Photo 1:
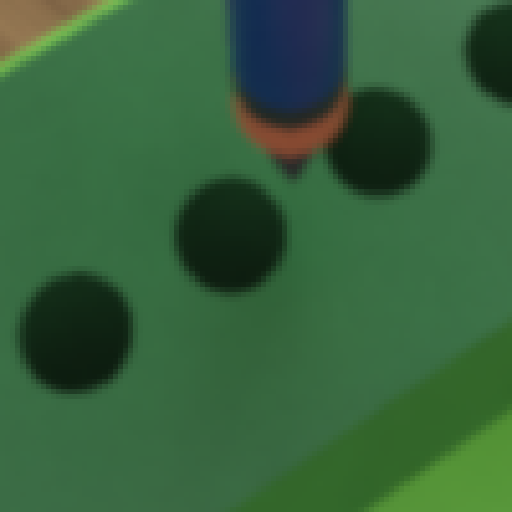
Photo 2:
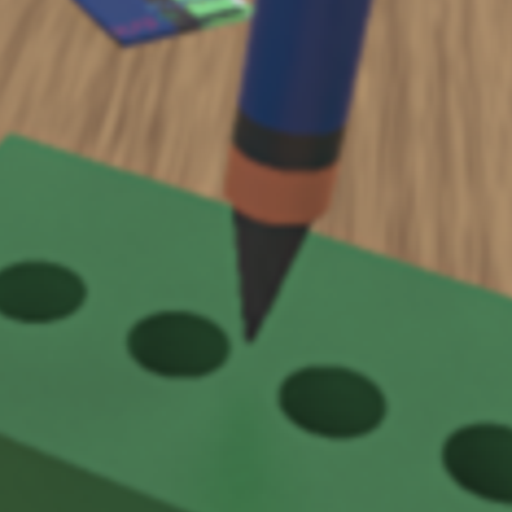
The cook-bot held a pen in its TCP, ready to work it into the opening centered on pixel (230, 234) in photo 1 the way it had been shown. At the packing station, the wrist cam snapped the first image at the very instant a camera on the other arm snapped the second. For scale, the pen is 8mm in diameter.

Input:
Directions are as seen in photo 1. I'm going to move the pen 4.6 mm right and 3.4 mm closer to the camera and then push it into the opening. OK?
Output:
No. That move goes the wrong way. Swing the pen's back end 5° closer to the camera, pivoting on its lower end. Shift the pen 4.6 mm left and 3.4 mm closer to the camera. Then slide it straight in.
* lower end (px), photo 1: (292, 177)
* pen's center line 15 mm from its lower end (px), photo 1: (289, 88)
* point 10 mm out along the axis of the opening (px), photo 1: (229, 192)
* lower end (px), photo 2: (249, 340)
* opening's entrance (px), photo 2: (178, 343)
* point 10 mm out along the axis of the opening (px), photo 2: (186, 242)
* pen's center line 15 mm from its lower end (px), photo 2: (280, 173)
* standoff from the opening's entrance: 2.4 mm
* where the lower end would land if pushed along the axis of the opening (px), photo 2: (246, 364)
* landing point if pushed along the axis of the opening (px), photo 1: (292, 187)
